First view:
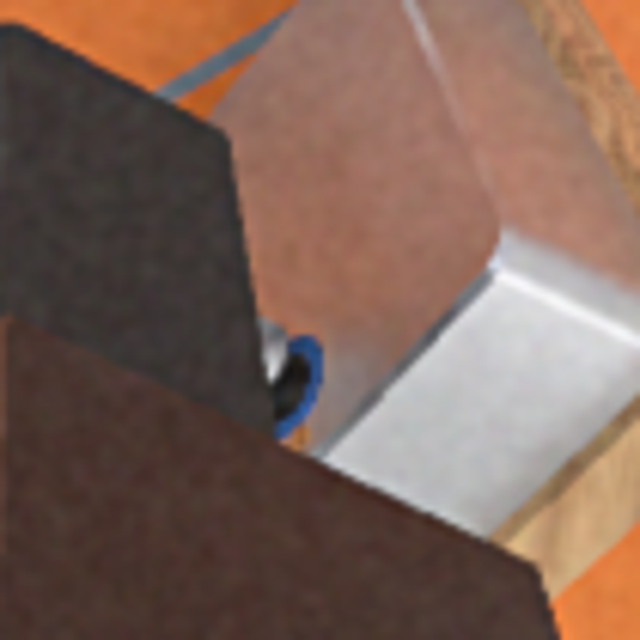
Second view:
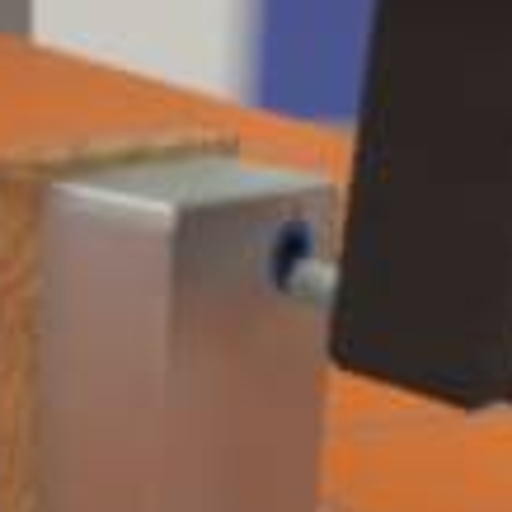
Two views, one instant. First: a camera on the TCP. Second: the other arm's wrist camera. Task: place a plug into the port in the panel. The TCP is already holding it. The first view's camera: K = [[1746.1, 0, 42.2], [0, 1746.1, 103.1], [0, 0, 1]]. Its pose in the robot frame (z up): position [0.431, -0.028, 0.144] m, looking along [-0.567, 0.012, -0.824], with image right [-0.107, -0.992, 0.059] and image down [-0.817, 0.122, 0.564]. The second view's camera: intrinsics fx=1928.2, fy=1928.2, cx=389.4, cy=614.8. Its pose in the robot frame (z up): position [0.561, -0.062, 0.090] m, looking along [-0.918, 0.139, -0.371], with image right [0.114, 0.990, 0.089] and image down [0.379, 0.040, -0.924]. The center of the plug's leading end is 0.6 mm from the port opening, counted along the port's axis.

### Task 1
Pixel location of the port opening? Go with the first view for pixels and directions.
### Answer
[288, 387]
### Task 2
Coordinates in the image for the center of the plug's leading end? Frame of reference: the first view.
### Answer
[277, 363]
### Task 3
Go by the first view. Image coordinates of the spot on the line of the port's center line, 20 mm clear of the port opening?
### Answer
[77, 295]
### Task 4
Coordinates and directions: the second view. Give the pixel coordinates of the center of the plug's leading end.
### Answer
[294, 277]
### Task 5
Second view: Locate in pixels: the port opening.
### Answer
[291, 255]
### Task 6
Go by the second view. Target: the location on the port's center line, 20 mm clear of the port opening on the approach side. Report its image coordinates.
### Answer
[435, 286]
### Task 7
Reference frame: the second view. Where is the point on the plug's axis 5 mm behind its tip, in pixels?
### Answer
[329, 290]
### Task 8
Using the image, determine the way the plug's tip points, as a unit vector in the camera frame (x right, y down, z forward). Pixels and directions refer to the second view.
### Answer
[-0.85, -0.37, 0.37]
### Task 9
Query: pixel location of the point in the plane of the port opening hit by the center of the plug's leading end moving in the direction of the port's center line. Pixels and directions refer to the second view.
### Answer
[290, 276]
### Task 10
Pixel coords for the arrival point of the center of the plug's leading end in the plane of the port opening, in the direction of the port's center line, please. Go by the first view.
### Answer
[283, 365]
